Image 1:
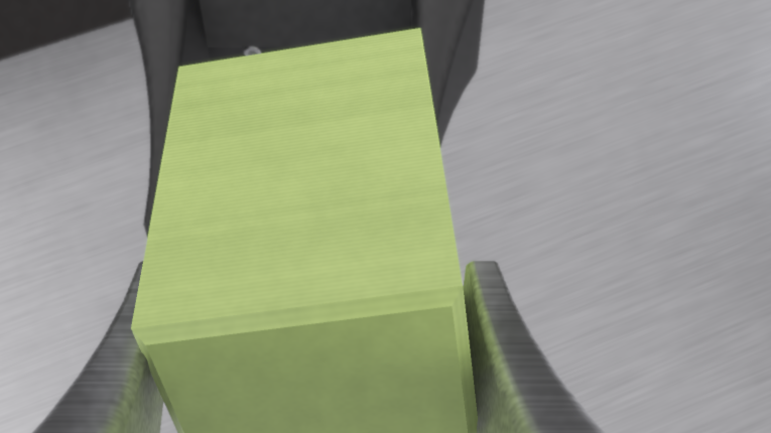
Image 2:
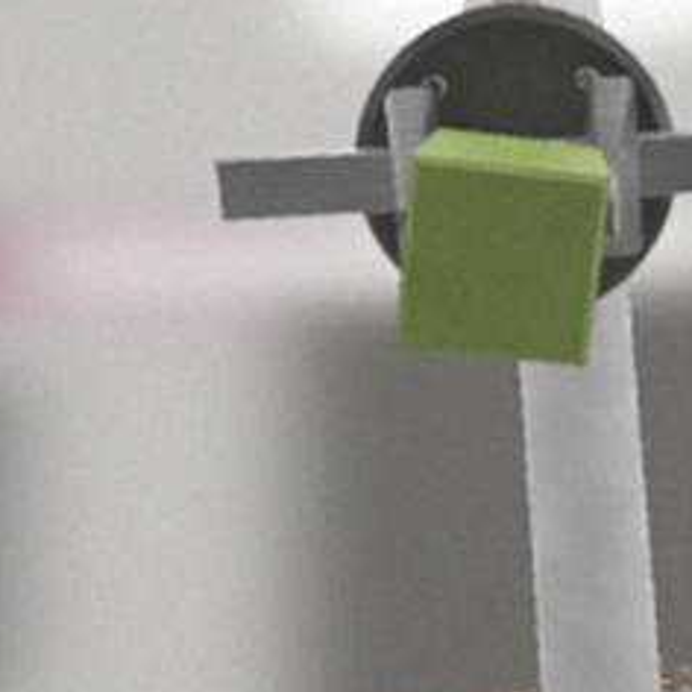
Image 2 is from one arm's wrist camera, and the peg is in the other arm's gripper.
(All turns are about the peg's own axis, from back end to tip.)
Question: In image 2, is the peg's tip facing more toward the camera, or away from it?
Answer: Toward
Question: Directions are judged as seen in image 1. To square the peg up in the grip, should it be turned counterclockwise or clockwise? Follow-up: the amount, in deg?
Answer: Clockwise, 10°
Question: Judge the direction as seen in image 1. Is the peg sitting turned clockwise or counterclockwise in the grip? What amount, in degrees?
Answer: Counterclockwise, 10°
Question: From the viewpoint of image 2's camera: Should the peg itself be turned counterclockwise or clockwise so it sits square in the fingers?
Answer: Counterclockwise
